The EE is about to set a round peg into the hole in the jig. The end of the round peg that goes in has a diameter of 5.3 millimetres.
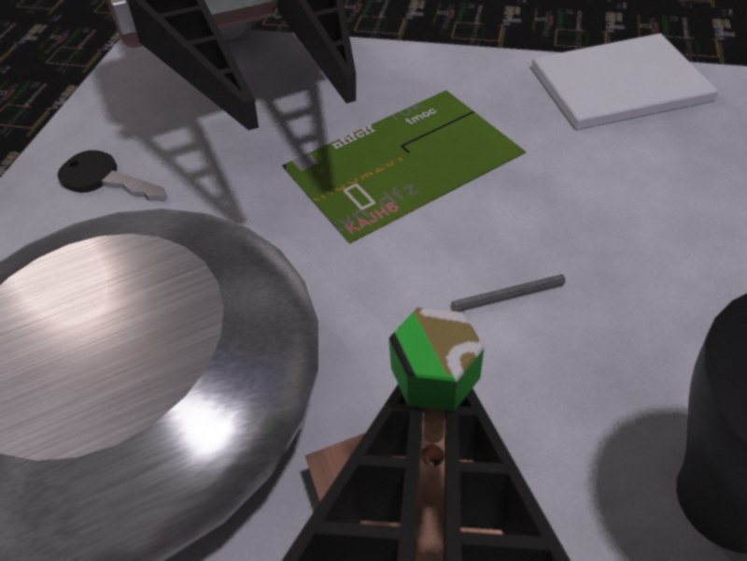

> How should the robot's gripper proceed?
It's lined up and straight, so slide it straight in.
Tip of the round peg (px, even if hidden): (433, 434)
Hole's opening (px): (432, 455)
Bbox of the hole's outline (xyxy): [421, 444, 443, 465]
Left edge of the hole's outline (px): (421, 454)
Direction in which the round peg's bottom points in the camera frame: [0.06, 0.63, 0.77]
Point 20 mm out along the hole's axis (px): (433, 421)
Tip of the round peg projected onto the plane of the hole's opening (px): (432, 455)
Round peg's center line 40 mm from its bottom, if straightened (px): (436, 349)
